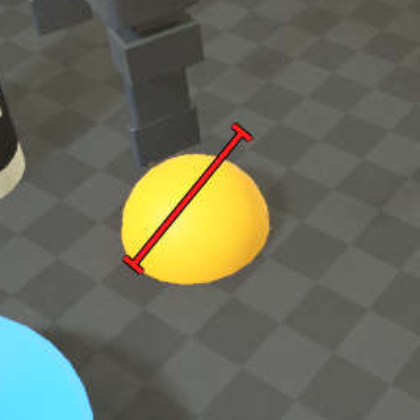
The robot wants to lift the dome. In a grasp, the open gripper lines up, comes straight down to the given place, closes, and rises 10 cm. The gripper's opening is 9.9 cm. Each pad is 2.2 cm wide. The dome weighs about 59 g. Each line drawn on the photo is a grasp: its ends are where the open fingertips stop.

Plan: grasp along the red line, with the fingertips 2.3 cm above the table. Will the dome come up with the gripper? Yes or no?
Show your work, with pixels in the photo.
Open fingertips: [133, 264] and [241, 132]
Way in: clear.
The fingers overlap it by 1.3 cm from their tips.
They meet a corner or a slope.
That's too steep for friction to hold.
Answer: No
